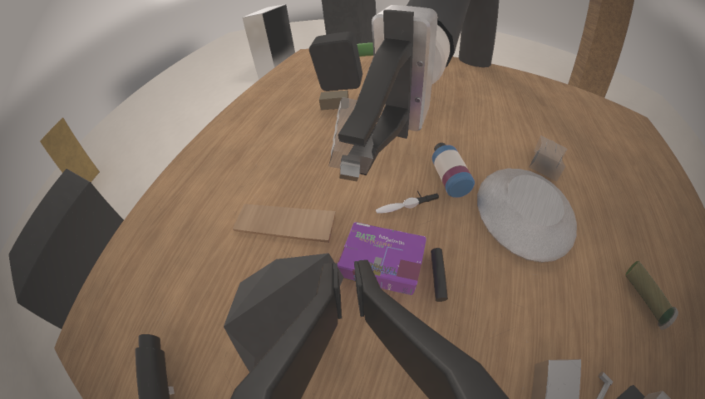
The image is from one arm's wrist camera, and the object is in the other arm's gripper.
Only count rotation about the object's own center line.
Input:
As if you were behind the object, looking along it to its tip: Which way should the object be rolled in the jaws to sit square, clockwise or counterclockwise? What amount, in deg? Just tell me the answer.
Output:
18.1 deg clockwise
